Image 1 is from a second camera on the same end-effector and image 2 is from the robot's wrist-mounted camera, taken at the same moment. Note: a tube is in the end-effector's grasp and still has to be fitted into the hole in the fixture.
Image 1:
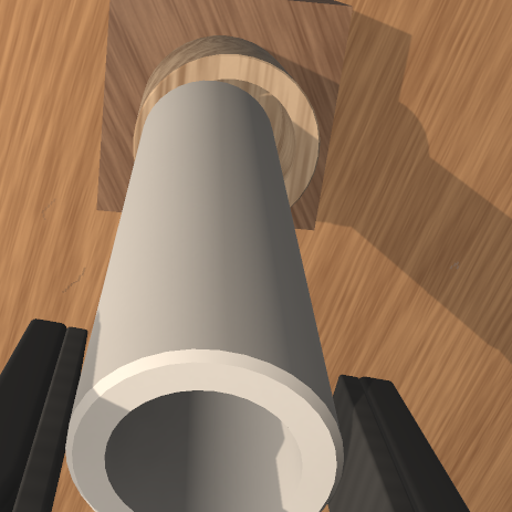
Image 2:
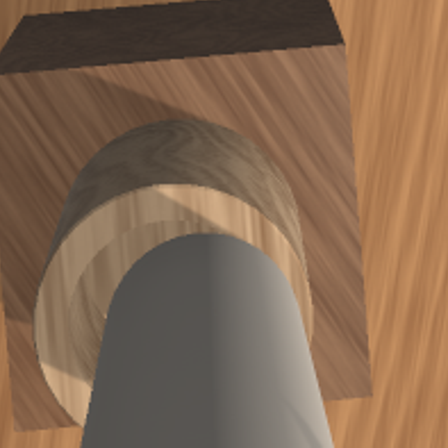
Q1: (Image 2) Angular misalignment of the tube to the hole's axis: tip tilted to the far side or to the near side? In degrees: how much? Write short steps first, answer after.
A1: If it were straight, the tube would be seen about 24° from end-on
It's seen about 17° from end-on
Its back end leans 24 - 17 = 7° to the near side, so its tip points to the far side
Answer: Far side, 7°
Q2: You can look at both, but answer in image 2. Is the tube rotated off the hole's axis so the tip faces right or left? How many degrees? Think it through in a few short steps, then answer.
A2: Tip at (203,333)
30 mm back along its center line: (205,403)
If it were straight, that would be at (200,430)
The difference has a component of 3.0 px right
At about 7.5 px/mm, that's 3.0 / 7.5 = 0.4 mm
Its back end leans asin(0.4 / 30) = 1° that way, so its tip points left
Answer: Left, 1°
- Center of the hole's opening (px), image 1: (226,148)
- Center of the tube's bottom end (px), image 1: (207,144)
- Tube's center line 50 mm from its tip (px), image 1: (205,257)
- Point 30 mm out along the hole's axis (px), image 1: (236,190)
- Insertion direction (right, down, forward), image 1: [0.03, -0.32, 0.95]
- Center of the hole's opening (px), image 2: (173,323)
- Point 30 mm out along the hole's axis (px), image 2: (165,418)
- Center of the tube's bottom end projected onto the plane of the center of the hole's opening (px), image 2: (203,327)
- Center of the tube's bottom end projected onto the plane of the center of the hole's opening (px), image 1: (206,141)
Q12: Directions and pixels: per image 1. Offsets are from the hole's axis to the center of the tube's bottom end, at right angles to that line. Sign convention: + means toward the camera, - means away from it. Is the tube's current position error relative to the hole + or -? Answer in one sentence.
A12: The error is +.
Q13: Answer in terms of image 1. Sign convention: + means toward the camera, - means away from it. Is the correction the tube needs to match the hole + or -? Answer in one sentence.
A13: The correction is -.
